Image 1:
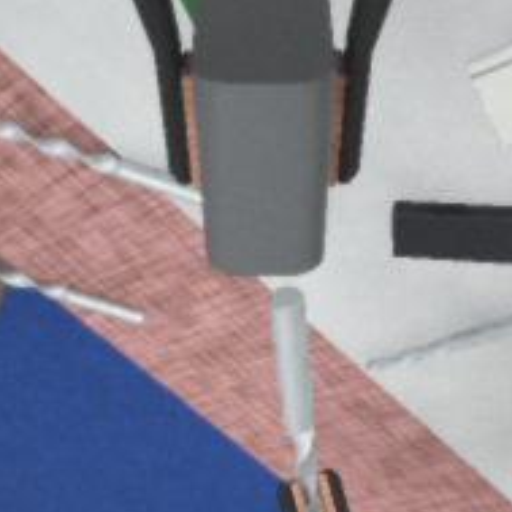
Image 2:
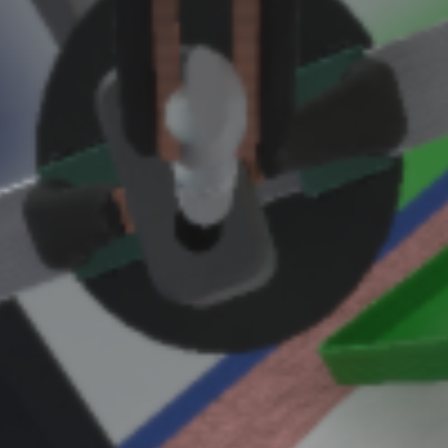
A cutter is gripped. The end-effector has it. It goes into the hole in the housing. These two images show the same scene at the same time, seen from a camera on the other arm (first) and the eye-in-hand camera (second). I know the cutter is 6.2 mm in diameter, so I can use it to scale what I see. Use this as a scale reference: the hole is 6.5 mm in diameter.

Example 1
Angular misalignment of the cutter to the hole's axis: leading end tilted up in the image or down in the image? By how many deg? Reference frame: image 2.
0 degrees
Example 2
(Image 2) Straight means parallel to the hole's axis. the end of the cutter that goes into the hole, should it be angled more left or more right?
right
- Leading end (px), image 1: (285, 296)
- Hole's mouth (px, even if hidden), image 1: (265, 187)
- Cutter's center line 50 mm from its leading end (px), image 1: (305, 481)
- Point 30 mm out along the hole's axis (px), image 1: (266, 346)
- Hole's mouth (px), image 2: (198, 226)
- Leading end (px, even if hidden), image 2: (205, 197)
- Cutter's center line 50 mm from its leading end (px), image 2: (205, 135)
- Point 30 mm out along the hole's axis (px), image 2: (169, 205)
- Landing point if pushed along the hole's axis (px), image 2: (219, 211)
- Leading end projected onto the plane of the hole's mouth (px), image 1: (287, 191)
